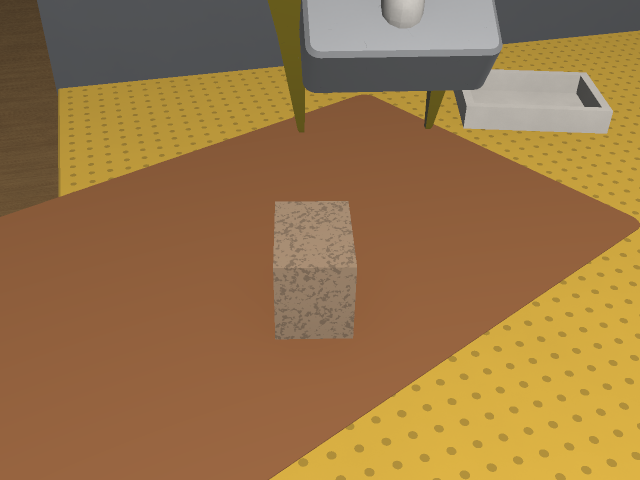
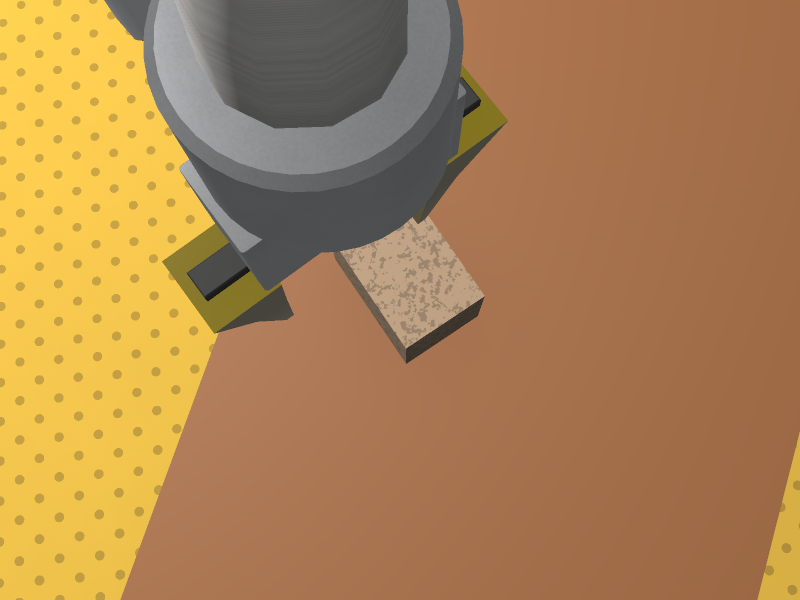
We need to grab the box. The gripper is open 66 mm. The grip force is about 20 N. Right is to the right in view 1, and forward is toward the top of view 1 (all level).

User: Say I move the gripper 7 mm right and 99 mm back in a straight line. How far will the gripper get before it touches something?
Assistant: All the way
